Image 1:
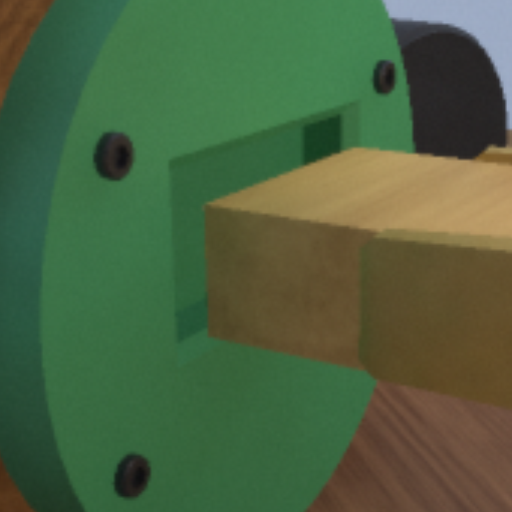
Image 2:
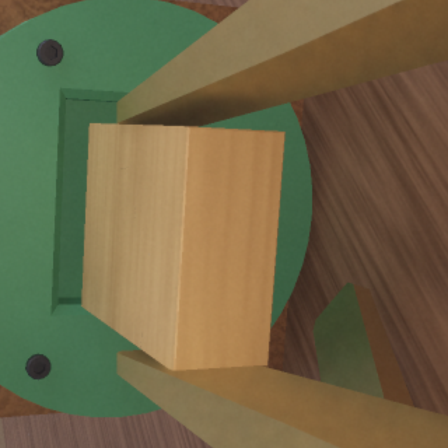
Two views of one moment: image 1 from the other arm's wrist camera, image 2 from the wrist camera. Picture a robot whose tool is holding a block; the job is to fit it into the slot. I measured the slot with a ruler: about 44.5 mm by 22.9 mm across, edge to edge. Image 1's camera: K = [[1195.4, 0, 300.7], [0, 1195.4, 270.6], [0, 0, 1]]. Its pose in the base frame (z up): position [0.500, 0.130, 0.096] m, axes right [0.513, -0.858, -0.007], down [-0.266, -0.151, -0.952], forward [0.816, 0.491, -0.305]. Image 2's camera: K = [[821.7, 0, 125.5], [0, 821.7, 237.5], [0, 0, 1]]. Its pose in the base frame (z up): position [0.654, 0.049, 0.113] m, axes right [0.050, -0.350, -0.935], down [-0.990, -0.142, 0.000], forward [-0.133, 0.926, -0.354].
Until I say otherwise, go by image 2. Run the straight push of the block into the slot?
Yes. It's lined up and straight, so slide it straight in.
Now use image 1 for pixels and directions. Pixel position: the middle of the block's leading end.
[286, 234]
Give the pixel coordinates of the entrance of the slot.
[277, 221]
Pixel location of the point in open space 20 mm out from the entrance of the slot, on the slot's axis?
[405, 240]
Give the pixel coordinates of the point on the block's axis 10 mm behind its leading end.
[349, 244]
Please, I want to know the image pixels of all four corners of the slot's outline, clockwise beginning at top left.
[179, 172], [353, 114], [352, 258], [186, 347]
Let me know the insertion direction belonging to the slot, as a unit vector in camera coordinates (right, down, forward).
[-0.86, -0.15, 0.49]
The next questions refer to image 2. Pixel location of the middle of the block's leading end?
[123, 216]
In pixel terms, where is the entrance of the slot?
[115, 205]
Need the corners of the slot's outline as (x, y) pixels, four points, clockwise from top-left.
[68, 98], [169, 104], [158, 303], [60, 306]
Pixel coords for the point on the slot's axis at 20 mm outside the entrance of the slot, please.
[150, 215]
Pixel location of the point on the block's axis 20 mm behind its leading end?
[159, 228]
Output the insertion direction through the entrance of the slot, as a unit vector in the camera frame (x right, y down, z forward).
[-0.35, -0.14, 0.93]
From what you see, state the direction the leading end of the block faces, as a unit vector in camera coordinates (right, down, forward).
[-0.35, -0.14, 0.93]
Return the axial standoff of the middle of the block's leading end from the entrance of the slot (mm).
2.8
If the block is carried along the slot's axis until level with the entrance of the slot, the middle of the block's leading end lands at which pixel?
[119, 214]
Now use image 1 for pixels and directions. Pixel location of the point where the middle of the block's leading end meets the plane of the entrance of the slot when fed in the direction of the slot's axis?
[269, 231]
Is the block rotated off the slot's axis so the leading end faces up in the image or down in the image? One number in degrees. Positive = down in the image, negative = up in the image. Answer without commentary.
0
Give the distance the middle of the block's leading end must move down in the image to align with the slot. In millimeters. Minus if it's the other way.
-1.6
